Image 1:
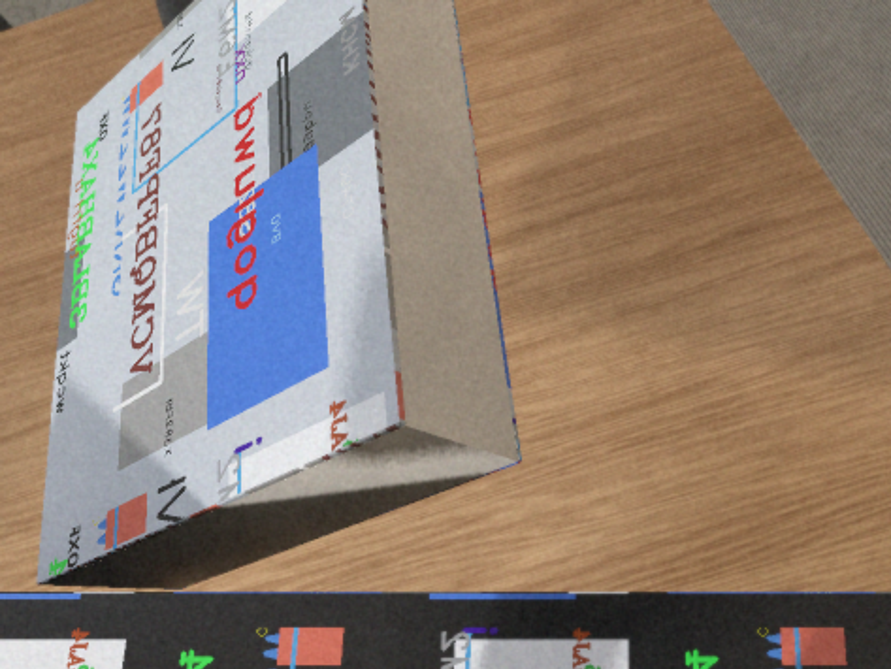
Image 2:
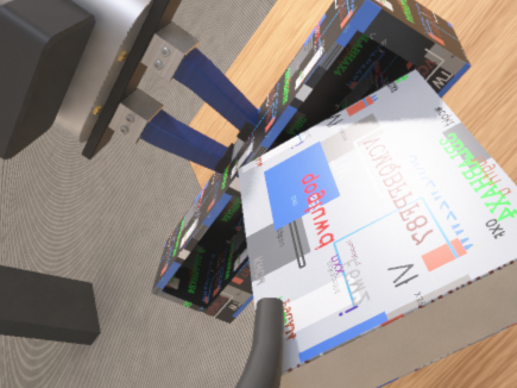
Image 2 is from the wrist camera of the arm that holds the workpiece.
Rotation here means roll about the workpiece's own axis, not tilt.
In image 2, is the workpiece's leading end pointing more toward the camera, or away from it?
Away
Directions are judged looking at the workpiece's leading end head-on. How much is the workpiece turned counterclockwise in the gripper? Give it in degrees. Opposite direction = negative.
-27
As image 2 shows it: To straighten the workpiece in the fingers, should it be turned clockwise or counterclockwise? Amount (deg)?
Clockwise, 27°
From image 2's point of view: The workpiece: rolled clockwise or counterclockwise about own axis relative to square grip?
Counterclockwise
